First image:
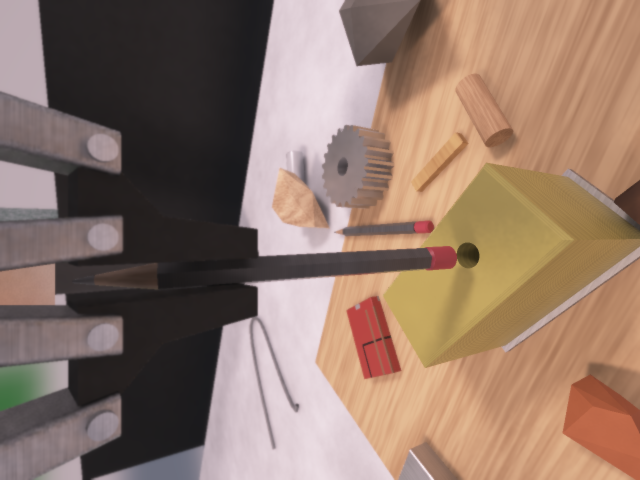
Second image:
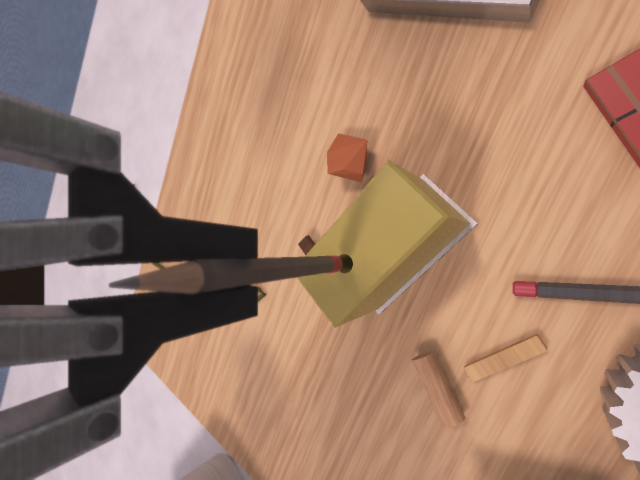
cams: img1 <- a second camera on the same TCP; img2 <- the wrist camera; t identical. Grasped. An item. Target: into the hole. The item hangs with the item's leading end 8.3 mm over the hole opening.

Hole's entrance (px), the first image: (467, 255)
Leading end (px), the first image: (451, 257)
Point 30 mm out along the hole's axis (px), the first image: (401, 258)
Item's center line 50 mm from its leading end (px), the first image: (303, 266)
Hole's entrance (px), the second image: (344, 263)
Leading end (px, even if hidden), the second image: (335, 263)
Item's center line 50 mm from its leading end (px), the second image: (278, 269)
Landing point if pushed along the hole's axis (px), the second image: (344, 262)
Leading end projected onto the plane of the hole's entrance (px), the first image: (467, 256)
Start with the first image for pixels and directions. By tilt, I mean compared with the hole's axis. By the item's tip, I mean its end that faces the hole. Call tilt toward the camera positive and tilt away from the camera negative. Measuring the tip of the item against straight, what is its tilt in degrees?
+10.1°
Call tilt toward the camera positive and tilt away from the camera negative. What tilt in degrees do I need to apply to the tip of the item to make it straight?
-10.1°
